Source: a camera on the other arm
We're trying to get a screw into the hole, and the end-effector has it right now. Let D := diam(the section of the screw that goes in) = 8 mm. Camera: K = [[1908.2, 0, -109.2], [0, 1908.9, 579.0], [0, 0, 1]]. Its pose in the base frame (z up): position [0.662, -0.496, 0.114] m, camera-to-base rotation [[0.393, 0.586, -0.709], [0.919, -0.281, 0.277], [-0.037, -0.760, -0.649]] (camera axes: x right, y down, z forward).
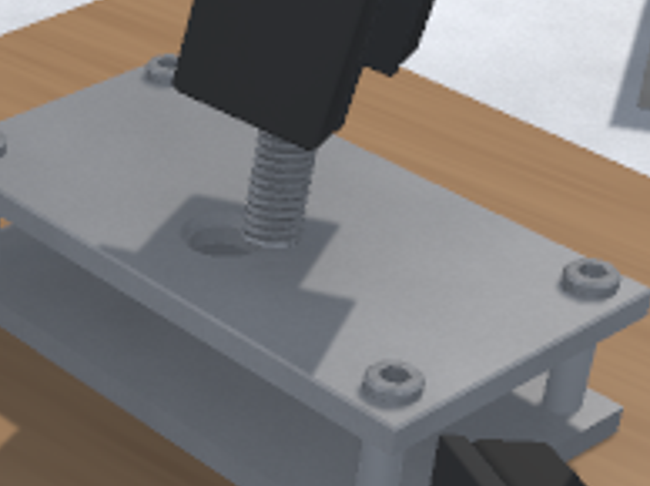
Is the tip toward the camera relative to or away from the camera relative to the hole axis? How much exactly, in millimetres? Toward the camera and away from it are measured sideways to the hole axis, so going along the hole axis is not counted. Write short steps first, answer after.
Tip at (269, 237), hole at (223, 234)
Gap along the axis ≈ 0.8 mm
Pushed straight in, it lands at (269, 243)
Its miss has a component of 6.3 px toward the camera
Scale that way ≈ 3.93 px/mm
Offset = 6.3 / 3.93 = 1.6 mm
So: Toward, 1.6 mm
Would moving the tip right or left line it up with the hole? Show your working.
Tip at (269, 237), hole at (223, 234)
Gap along the axis ≈ 0.8 mm
Pushed straight in, it lands at (269, 243)
Its miss has a component of 46.4 px right
Scale that way ≈ 7.77 px/mm
Offset = 46.4 / 7.77 = 6.0 mm
So: Left
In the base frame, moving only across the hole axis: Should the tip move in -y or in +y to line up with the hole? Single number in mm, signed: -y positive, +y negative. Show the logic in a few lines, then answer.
Move right ≈ -6.0 mm, along [0.56, 0.83, 0.00]
Move away from the camera ≈ 1.6 mm, along [-0.83, 0.56, 0.00]
y: -6.0 × 0.83 + 1.6 × 0.56 = -4.1 mm
So: 4.1
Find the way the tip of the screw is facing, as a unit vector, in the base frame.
[0.10, -0.16, -0.98]
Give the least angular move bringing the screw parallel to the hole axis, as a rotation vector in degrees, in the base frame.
[9, 6, 0]
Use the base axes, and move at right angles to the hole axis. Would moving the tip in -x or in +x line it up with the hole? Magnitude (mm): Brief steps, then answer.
Move right ≈ -6.0 mm, along [0.56, 0.83, 0.00]
Move away from the camera ≈ 1.6 mm, along [-0.83, 0.56, 0.00]
x: -6.0 × 0.56 + 1.6 × -0.83 = -4.7 mm
So: -x, 4.7 mm
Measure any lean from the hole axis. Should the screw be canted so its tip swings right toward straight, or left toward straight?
Right
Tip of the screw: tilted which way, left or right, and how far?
4° to the left
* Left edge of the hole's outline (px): (189, 232)
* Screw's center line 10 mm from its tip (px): (283, 163)
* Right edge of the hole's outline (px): (257, 236)
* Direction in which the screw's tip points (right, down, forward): [-0.07, 0.85, 0.52]
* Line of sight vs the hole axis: 60 degrees
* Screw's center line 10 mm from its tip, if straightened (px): (277, 168)
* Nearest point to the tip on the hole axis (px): (224, 228)
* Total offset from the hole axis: 6.2 mm
